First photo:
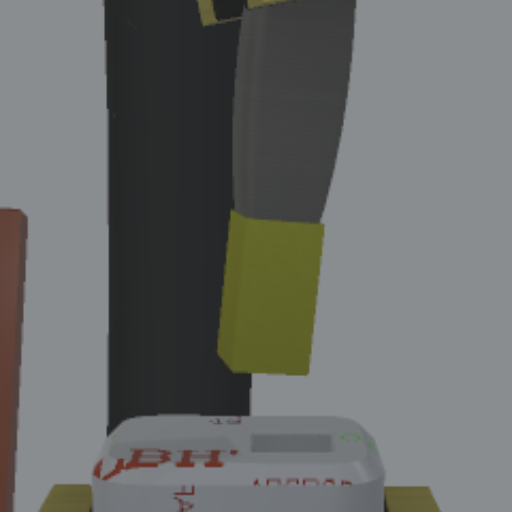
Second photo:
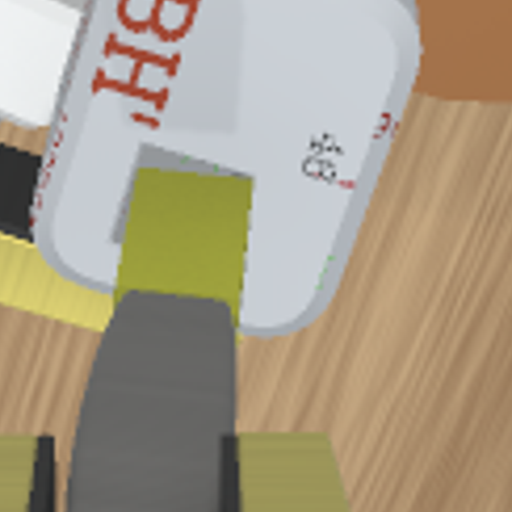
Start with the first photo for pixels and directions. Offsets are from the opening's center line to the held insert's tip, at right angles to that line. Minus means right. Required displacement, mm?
-3.9 mm

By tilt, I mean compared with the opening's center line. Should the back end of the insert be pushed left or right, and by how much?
Left, 6°
